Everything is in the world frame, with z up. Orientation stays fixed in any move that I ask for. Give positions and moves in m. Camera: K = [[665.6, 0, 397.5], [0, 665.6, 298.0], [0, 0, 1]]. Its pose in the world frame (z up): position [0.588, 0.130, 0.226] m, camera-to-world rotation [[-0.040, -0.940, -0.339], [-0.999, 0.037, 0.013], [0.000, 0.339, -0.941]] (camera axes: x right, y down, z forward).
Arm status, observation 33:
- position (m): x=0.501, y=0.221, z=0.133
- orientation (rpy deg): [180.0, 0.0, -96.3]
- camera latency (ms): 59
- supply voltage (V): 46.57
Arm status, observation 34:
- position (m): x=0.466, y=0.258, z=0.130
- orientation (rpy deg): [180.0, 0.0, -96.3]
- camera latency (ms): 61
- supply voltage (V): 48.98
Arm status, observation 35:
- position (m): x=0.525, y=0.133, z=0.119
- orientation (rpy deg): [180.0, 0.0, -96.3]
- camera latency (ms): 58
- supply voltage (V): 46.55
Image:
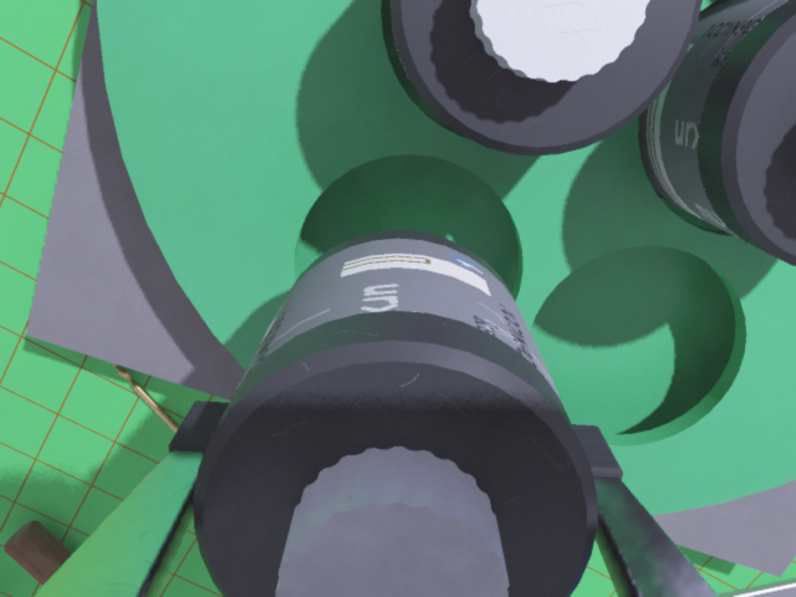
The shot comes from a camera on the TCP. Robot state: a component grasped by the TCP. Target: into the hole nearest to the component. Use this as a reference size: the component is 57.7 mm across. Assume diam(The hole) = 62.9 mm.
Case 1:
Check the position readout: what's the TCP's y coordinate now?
0.133
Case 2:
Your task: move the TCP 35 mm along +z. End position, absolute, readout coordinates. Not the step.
x=0.525, y=0.133, z=0.154
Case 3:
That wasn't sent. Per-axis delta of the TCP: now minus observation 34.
x=0.059, y=-0.125, z=-0.011
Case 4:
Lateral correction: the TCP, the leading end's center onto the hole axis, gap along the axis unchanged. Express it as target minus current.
x=0.009, y=-0.003, z=0.000
